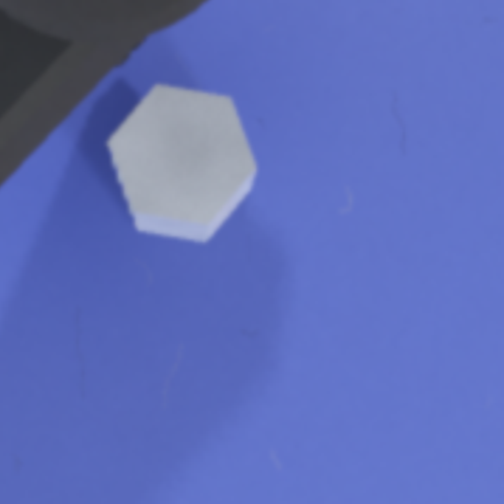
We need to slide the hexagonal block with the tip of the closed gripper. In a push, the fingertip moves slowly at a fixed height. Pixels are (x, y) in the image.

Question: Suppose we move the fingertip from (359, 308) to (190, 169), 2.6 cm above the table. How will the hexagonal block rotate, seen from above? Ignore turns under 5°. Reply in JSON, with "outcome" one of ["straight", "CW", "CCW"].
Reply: {"outcome": "straight"}
